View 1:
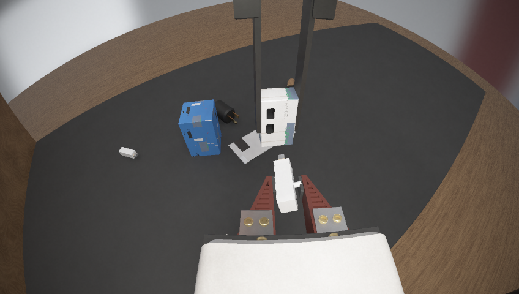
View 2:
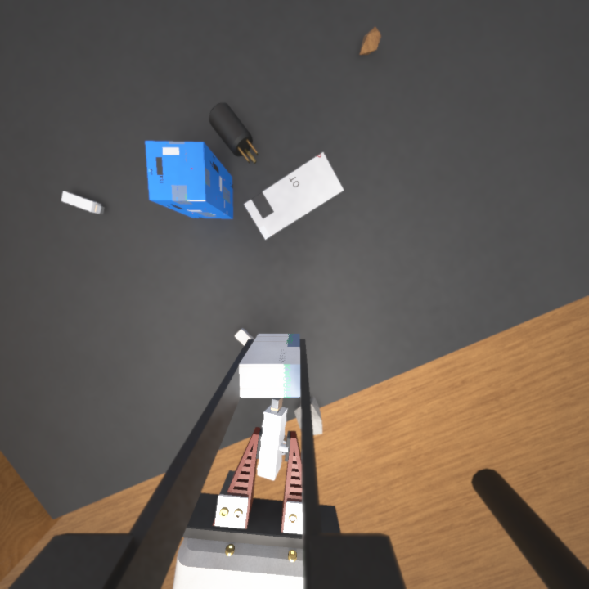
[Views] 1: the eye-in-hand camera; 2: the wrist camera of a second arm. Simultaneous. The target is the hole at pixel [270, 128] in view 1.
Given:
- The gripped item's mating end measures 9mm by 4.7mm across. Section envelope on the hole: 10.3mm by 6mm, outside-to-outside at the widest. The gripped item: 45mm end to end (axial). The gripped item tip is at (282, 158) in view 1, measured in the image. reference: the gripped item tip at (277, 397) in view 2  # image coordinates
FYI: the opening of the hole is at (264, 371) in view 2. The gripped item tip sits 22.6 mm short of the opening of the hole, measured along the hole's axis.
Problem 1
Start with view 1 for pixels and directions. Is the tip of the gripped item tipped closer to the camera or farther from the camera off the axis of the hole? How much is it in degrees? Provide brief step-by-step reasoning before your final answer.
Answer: Tip at (282, 158)
30 mm back along its center line: (285, 188)
If it were straight, that would be at (289, 193)
The difference has a component of 4.5 px closer to the camera
At about 0.73 px/mm, that's 4.5 / 0.73 = 6.2 mm
Its back end leans asin(6.2 / 30) = 12° that way, so its tip points farther from the camera
So: Farther, 12 degrees
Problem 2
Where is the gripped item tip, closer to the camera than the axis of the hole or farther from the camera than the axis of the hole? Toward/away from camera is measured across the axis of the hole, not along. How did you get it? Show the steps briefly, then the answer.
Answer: View 1: tip at (282, 158), hole at (270, 128)
View 2: tip at (277, 397), hole at (264, 371)
Let g be the gap along the axis, d the offset away from view 1's camera, and s the offset to the right in view 1
s ≈ 4.0 mm
In view 1 it looks 23.9 mm out along the axis: 0.7 g + 0.72 d - 0.01 s = 23.9
In view 2 it looks 16.5 mm out along the axis: 0.9 g - 0.4 d + 0.15 s = 16.5
Solving: g = 22.7 mm, d = 11.2 mm
So: Farther
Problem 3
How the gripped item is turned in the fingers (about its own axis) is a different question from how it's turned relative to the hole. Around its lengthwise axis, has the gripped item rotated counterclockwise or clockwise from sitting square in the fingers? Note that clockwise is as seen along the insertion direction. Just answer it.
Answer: Counterclockwise
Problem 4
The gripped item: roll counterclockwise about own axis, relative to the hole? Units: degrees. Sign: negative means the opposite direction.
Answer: 15
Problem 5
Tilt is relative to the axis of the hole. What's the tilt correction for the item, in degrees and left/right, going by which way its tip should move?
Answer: 4° left
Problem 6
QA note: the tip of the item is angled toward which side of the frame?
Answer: Right
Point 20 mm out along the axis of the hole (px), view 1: (274, 147)
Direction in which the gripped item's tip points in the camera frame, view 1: [0.00, -0.60, 0.80]
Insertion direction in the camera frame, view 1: [-0.11, -0.73, 0.67]
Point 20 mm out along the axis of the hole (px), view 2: (265, 403)
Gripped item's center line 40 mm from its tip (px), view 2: (270, 463)
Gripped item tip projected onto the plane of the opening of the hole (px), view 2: (277, 363)
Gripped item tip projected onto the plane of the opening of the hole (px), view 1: (277, 137)
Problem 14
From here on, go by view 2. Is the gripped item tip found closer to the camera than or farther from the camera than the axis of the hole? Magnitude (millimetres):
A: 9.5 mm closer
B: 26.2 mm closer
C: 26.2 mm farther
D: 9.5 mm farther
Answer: D
